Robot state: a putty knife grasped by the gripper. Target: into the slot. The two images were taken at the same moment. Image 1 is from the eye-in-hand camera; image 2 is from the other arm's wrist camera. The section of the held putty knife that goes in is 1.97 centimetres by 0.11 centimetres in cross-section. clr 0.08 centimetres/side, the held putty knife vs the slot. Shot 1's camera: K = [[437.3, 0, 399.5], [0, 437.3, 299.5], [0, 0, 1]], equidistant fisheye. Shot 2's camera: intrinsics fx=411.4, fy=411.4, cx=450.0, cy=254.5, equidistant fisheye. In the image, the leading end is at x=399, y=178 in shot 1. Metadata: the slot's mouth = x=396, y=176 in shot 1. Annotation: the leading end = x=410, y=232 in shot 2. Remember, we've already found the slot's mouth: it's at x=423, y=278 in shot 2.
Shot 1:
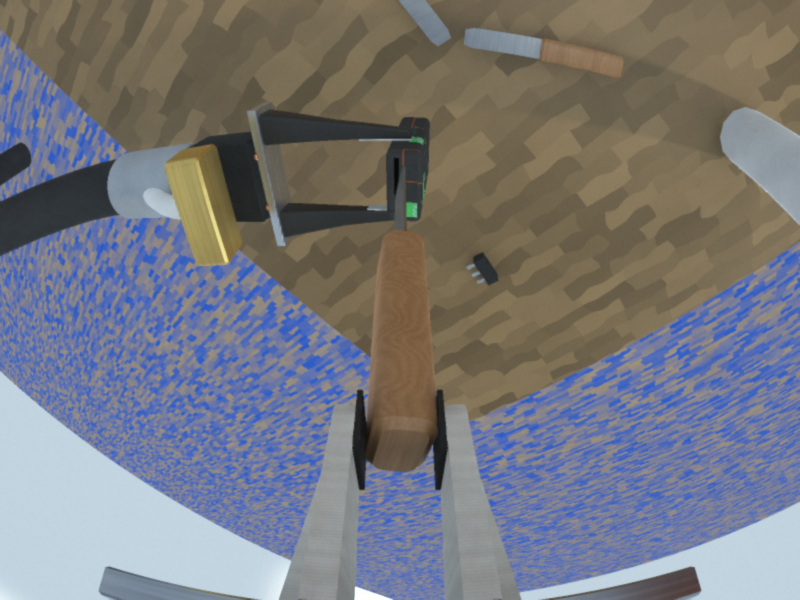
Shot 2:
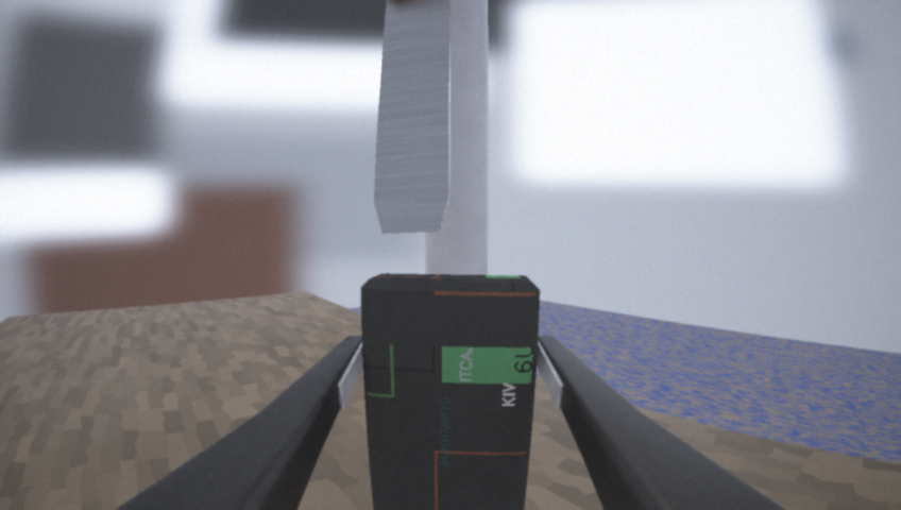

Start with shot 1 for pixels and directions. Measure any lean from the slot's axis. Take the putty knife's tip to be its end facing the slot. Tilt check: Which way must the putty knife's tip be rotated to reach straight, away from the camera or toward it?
The tip must be rotated 3° toward the camera.
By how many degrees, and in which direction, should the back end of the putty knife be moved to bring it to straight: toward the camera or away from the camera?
3°, away from the camera
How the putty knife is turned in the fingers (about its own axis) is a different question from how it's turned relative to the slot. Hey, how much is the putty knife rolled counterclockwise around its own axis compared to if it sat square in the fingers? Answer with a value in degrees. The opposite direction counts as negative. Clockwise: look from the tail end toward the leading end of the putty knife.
-11
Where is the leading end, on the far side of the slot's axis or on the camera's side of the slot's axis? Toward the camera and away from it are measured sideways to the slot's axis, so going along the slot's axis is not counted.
camera's side
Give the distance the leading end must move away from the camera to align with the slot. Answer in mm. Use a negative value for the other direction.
5
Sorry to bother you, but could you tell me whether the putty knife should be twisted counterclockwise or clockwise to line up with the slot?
Counterclockwise
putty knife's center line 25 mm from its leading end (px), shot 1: x=399, y=199
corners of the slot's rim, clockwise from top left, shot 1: x=393, y=157, x=399, y=158, x=399, y=195, x=394, y=194
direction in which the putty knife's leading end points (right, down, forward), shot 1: [0.00, -0.62, 0.79]
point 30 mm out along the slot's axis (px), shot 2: x=424, y=153
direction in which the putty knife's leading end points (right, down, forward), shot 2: [0.00, 1.00, -0.06]
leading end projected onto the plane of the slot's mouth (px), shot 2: x=410, y=277
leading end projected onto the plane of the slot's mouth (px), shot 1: x=402, y=170
